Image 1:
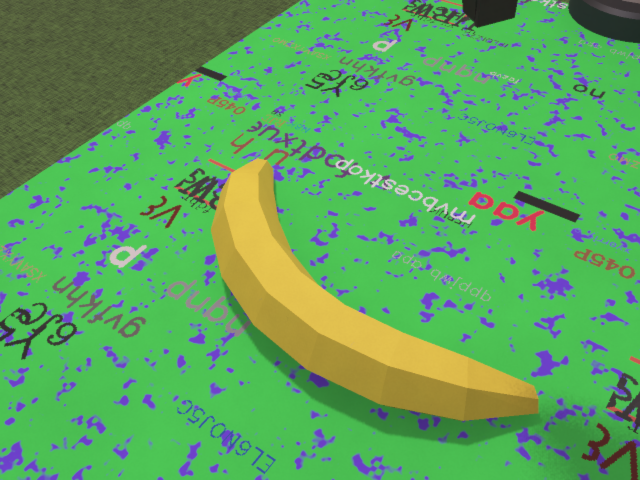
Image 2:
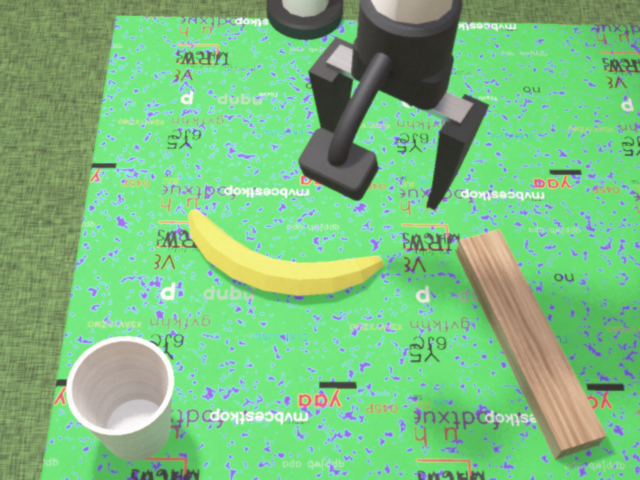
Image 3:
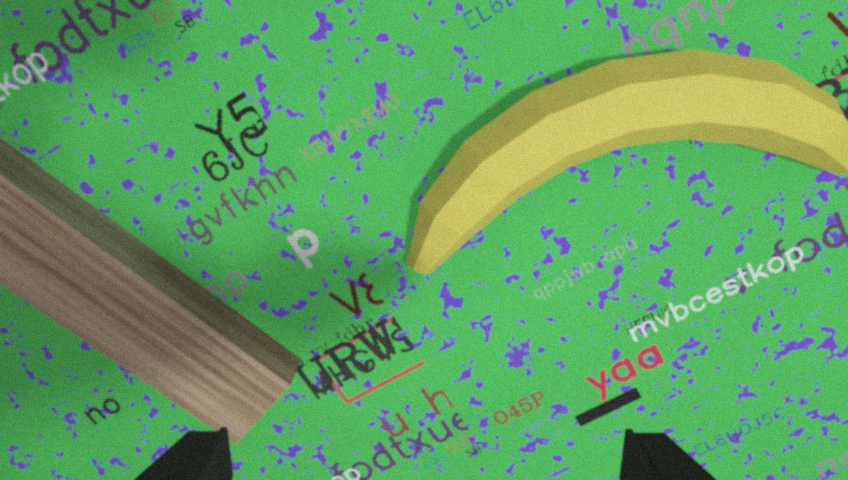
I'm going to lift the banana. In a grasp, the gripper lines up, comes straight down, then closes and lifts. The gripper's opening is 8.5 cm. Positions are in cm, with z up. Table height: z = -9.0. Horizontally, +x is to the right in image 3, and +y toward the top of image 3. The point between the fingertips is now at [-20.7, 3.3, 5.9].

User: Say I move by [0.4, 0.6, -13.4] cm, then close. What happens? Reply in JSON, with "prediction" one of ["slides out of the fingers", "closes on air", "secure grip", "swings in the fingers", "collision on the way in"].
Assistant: {"prediction": "slides out of the fingers"}
